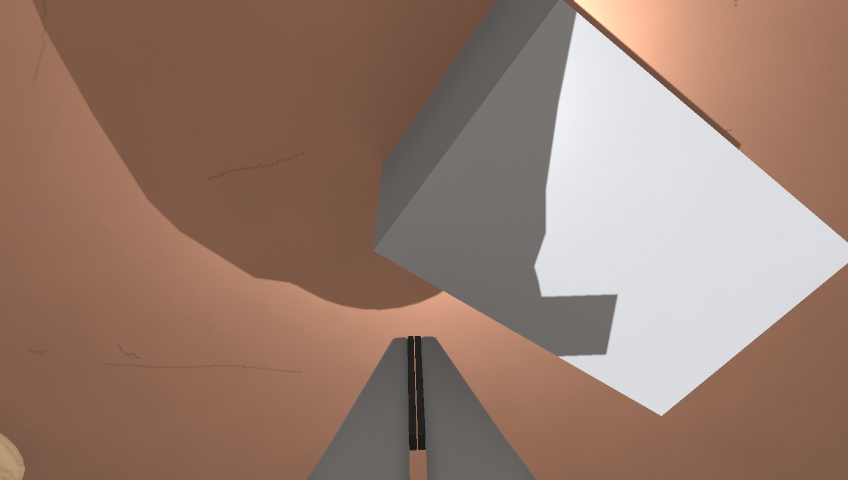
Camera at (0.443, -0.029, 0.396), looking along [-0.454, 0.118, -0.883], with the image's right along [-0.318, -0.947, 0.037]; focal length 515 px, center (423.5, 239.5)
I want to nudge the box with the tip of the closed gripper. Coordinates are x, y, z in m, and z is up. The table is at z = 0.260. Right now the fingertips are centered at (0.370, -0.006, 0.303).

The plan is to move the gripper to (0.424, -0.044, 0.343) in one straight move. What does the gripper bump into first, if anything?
Nothing

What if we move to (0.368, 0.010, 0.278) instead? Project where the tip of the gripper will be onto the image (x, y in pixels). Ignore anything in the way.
(360, 305)

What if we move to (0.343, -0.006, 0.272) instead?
(440, 342)

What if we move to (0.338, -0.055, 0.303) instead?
(644, 387)

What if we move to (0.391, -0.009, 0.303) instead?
(395, 267)

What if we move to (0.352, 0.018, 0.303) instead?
(347, 422)

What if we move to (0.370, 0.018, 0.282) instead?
(328, 317)

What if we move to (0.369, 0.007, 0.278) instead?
(370, 302)
